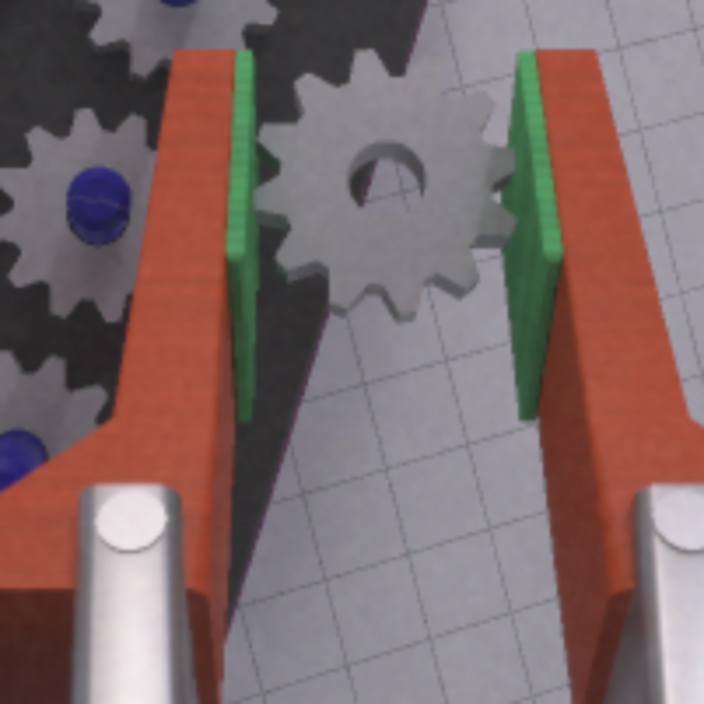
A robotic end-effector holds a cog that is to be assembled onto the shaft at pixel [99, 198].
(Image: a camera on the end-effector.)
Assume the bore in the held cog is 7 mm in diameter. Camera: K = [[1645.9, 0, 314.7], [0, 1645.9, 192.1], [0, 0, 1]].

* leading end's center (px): (383, 195)
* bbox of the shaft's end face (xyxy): [77, 177, 120, 219]
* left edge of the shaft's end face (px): (77, 198)
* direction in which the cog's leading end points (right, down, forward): [0.00, 0.20, 0.98]
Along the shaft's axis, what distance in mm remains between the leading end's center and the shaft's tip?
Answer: Unclear from nearly end-on: probably 0 to 9 mm. A look from the side would help.
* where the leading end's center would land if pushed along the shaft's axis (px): (374, 198)
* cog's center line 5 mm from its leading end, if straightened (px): (392, 192)
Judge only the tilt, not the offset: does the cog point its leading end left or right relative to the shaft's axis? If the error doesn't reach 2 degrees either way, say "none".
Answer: right
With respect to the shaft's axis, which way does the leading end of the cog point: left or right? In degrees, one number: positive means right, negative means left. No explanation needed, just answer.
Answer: 8
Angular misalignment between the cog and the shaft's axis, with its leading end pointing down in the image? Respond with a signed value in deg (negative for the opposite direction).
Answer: 8
